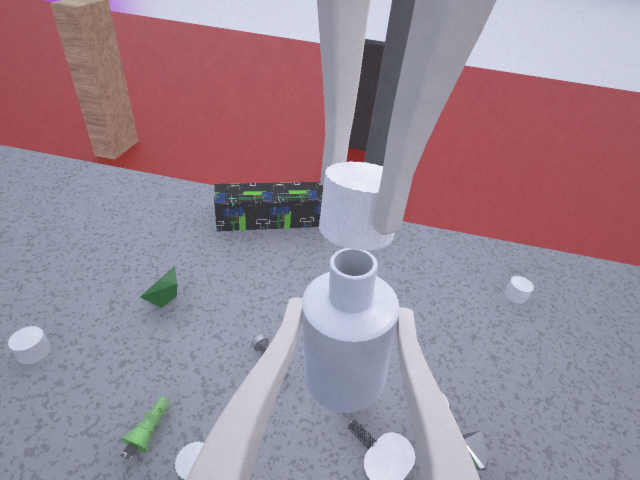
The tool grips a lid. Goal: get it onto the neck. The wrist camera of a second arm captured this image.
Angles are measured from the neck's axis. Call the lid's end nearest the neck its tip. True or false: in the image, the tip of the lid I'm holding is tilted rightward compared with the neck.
False

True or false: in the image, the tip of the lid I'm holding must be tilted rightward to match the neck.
True

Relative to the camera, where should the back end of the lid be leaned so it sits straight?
Toward the camera

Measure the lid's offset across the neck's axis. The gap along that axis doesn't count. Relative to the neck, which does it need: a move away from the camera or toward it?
away
